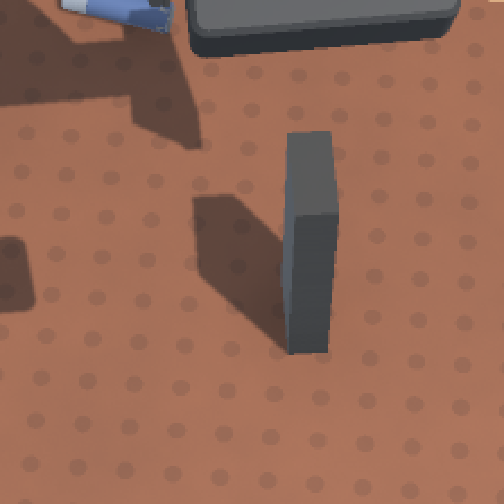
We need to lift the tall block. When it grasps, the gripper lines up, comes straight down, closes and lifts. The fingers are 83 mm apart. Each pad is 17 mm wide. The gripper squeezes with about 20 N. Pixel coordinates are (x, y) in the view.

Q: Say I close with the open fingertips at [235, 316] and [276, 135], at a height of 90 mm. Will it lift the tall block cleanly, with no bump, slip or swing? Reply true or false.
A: false
